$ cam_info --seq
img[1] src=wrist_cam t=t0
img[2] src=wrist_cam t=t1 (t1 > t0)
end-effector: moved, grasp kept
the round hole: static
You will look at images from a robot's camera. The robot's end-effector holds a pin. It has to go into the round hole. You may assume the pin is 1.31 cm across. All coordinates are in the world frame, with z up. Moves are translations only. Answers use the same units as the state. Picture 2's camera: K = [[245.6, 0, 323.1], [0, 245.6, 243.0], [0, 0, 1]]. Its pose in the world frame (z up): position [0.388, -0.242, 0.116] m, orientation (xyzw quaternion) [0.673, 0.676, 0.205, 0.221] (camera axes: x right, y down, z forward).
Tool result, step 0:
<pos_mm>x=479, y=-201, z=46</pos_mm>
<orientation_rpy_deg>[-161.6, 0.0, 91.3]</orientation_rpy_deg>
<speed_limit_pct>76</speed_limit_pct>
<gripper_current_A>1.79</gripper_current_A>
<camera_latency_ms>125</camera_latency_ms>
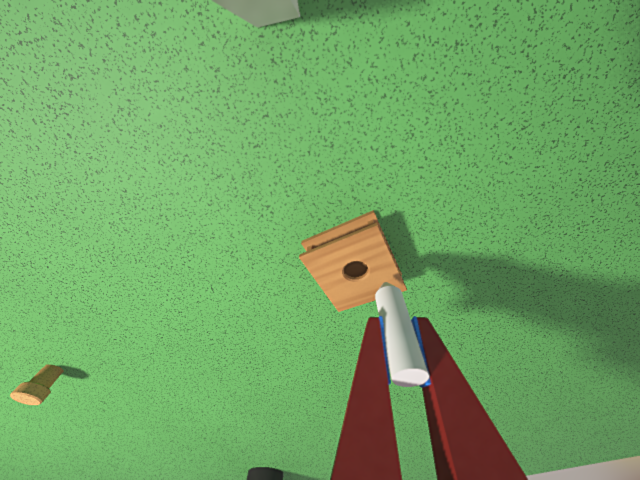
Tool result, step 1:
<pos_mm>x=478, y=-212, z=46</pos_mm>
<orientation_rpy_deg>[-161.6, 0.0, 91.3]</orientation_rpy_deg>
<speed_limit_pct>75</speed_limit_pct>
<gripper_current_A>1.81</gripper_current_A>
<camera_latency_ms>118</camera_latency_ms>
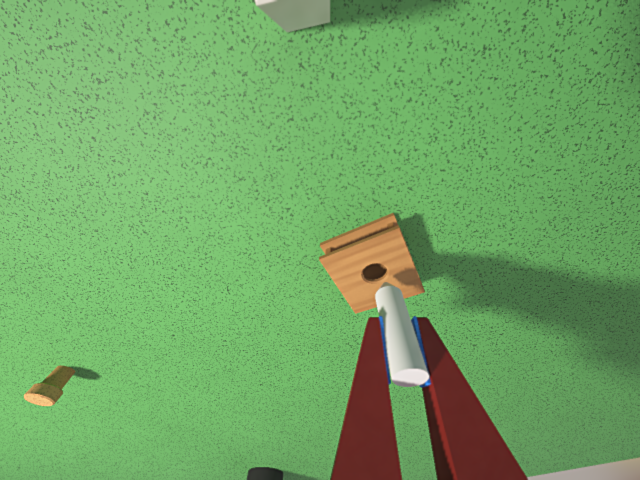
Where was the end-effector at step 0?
x=479, y=-201, z=46
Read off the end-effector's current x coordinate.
478
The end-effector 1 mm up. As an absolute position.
x=478, y=-212, z=47
